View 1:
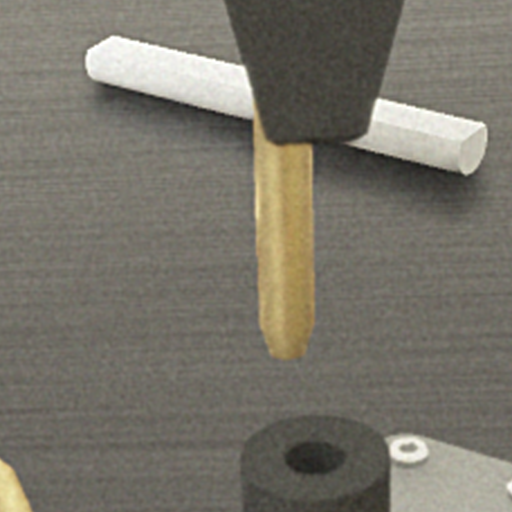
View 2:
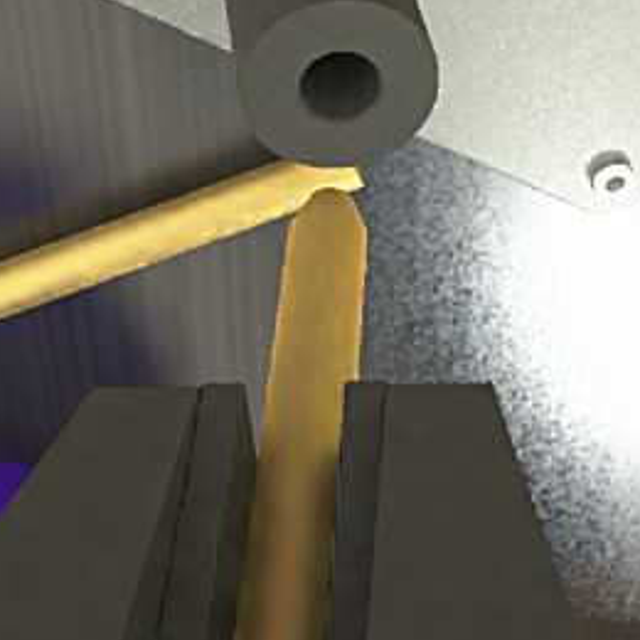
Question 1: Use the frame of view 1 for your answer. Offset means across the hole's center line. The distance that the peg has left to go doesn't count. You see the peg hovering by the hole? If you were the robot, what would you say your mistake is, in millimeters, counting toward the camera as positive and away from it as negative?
-2.2 mm

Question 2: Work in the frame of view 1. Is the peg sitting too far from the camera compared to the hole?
Yes

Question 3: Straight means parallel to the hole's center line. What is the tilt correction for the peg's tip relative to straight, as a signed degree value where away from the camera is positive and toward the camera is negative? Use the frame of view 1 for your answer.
+11°

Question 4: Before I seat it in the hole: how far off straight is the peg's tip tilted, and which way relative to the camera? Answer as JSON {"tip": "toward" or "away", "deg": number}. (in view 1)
{"tip": "toward", "deg": 11}

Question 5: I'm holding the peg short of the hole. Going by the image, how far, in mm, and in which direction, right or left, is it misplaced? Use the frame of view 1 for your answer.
2.5 mm, left
